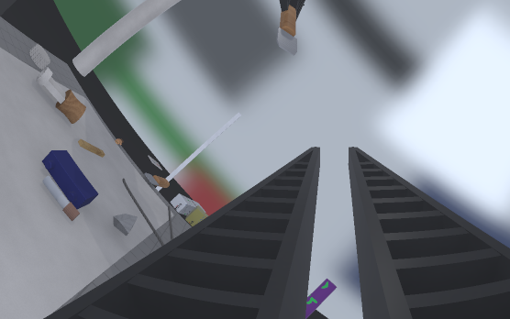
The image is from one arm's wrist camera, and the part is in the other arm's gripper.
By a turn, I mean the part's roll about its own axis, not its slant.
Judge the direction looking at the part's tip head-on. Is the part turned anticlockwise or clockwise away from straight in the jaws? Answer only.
Anticlockwise
